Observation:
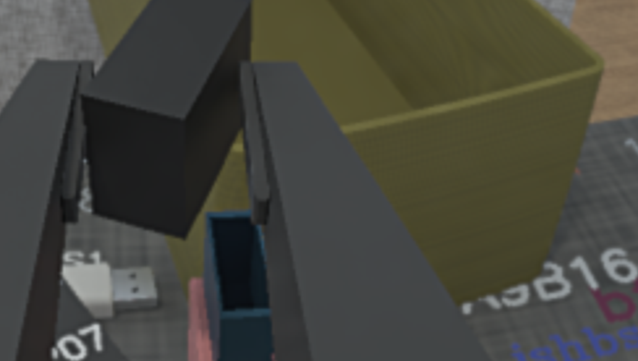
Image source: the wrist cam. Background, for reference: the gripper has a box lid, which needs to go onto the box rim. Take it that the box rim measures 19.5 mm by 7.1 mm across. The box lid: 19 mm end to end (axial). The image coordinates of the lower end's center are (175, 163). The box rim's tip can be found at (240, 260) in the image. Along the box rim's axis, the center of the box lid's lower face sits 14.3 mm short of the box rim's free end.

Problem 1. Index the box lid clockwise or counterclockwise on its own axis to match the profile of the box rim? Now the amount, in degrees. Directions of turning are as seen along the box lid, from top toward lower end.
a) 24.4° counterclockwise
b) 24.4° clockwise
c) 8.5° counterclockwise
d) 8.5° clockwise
a
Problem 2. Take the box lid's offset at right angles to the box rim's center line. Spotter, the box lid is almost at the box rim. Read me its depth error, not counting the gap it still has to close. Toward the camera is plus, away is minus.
-2.9 mm
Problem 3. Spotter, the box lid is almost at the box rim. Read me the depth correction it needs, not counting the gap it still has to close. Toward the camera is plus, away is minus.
+2.9 mm
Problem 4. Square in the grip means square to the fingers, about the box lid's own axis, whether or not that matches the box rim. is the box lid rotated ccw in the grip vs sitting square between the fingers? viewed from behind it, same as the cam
no
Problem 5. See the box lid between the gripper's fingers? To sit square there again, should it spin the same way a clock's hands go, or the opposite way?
It should spin the opposite way to a clock's hands, by 21.0°.
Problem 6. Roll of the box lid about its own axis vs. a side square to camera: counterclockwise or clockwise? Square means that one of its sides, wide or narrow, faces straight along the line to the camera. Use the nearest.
clockwise
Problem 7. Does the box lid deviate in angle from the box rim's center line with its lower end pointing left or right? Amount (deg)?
right, 1.2°
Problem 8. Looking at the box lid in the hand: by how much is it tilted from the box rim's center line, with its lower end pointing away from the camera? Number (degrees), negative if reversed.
3.1
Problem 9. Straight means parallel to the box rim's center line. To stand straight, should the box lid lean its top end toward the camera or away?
away
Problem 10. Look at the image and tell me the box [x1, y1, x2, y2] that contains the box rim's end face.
[205, 209, 278, 318]
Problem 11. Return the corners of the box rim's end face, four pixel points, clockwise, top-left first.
(205, 212), (257, 209), (278, 314), (220, 318)
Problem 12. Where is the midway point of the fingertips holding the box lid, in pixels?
(166, 74)
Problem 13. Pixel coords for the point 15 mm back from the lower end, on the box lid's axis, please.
(173, 69)
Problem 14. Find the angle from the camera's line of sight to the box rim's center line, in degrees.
43.4°
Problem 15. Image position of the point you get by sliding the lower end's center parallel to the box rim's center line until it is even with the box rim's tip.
(174, 243)
